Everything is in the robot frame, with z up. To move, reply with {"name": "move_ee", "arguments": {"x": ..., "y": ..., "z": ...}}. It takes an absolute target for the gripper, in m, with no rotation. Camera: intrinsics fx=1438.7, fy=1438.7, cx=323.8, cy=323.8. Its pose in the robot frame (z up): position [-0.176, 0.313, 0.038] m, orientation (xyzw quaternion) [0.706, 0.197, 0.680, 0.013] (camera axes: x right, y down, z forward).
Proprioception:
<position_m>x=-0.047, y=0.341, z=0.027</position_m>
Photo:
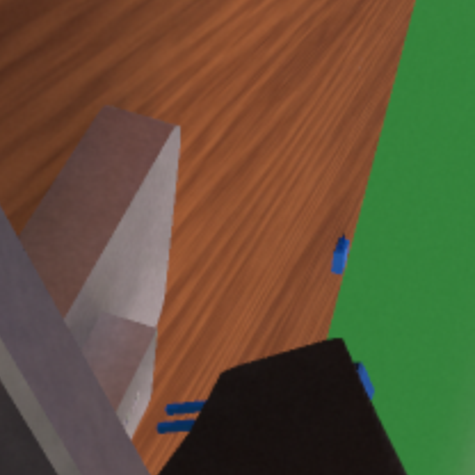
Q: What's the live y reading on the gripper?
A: 0.341

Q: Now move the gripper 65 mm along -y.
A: {"name": "move_ee", "arguments": {"x": -0.047, "y": 0.276, "z": 0.027}}
